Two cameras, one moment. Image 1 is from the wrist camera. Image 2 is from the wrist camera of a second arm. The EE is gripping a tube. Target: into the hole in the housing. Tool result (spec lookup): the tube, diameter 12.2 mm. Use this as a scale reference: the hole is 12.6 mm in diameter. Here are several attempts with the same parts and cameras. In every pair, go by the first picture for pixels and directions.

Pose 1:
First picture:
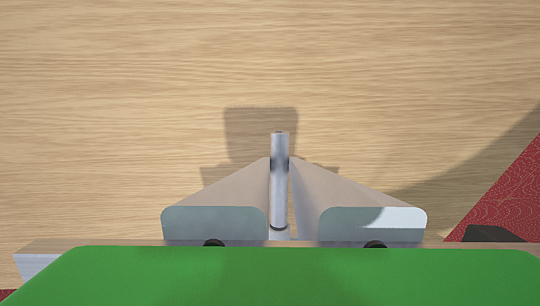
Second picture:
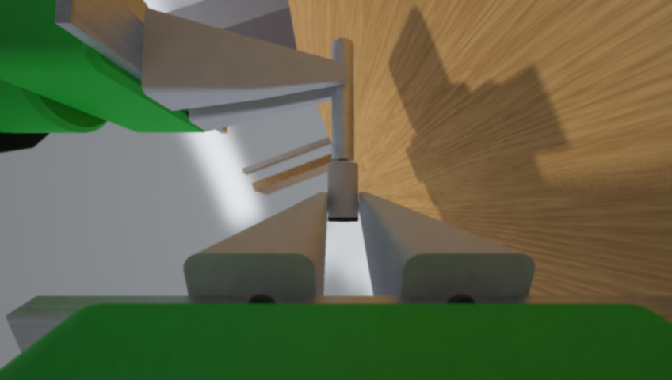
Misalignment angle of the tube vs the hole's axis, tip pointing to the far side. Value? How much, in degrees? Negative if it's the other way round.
0.0
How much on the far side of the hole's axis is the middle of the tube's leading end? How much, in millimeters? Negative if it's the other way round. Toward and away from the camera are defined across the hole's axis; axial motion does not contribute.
0.0
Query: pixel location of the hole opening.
(278, 225)
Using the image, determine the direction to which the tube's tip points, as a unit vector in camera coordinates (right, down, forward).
[0.00, 0.96, 0.28]

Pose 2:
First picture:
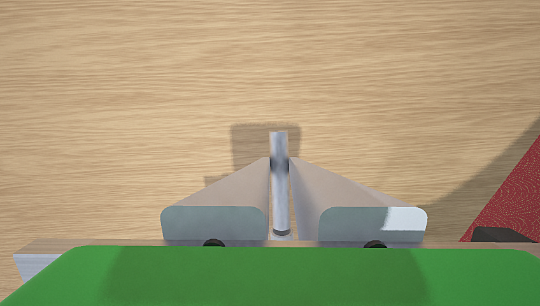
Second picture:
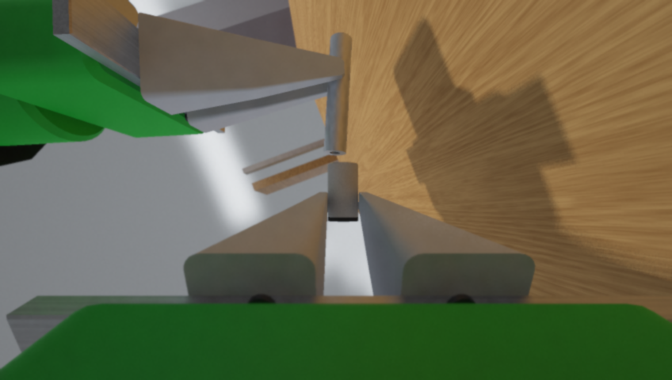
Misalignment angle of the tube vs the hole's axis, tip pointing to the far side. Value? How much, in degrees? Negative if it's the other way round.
-3.1
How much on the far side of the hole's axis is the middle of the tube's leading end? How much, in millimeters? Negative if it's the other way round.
-4.3
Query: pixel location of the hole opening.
(281, 230)
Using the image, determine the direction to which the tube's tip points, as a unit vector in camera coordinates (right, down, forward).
[0.04, 0.98, 0.17]

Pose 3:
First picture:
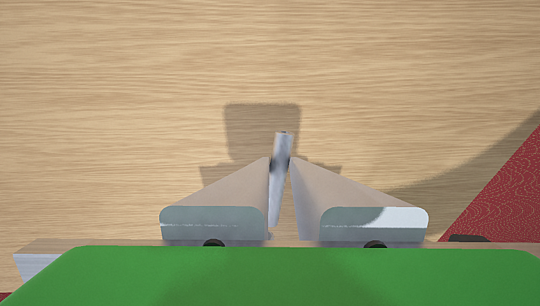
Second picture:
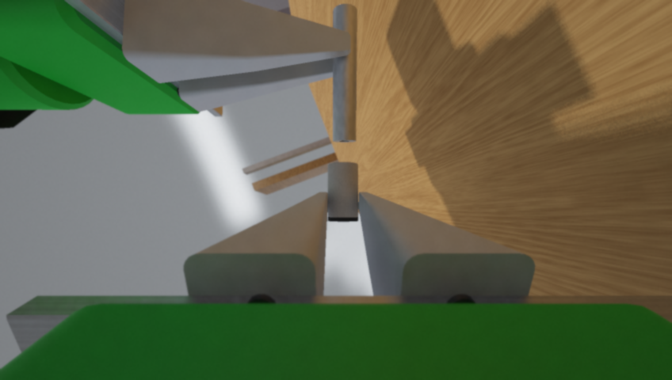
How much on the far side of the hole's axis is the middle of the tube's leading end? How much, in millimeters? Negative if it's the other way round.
0.5
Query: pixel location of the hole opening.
(262, 235)
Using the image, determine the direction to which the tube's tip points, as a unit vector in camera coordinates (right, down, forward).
[-0.15, 0.95, 0.28]

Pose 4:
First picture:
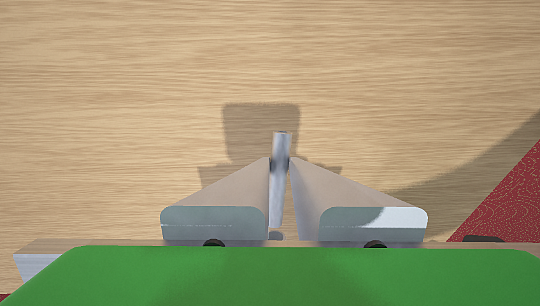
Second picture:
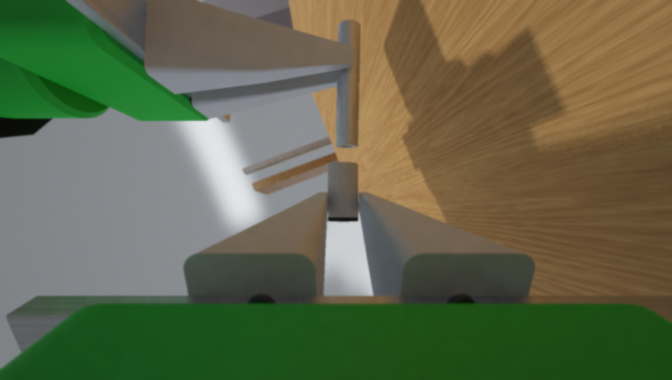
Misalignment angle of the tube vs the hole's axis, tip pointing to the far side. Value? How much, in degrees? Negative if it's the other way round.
-1.2
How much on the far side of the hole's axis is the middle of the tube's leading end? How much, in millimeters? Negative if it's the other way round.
2.2
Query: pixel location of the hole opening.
(274, 236)
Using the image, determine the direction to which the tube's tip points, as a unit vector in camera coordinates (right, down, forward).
[-0.08, 0.96, 0.27]
